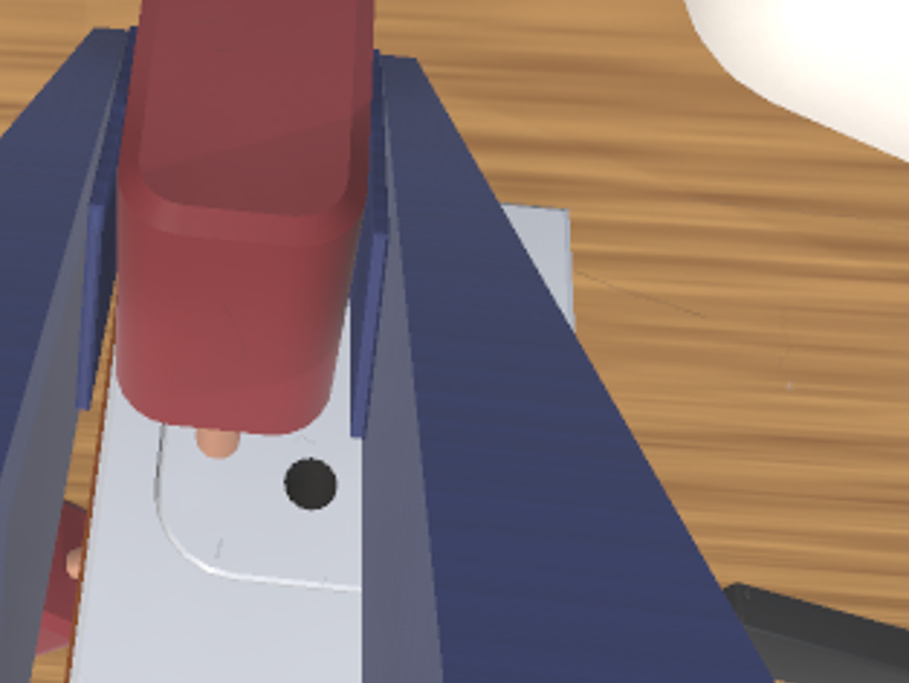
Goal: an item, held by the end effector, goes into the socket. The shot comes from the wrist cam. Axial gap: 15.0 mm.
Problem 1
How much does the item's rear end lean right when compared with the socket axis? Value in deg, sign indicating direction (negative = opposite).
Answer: 0
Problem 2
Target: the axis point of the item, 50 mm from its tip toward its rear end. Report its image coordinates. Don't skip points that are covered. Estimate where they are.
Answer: (252, 65)
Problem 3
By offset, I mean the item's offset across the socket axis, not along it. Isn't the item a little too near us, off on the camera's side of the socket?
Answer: Yes
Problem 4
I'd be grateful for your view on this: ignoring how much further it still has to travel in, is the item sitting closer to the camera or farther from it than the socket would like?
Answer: closer
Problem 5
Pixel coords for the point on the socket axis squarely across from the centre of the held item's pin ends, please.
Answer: (326, 331)
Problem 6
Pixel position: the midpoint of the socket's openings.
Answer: (315, 398)
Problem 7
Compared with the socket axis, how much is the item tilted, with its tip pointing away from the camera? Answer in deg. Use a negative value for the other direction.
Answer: 0
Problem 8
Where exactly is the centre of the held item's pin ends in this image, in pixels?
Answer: (225, 350)
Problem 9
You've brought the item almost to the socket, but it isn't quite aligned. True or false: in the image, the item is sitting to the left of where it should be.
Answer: True
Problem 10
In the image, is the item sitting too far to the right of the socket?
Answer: No
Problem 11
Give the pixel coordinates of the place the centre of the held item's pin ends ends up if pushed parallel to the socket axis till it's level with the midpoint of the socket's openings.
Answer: (219, 416)
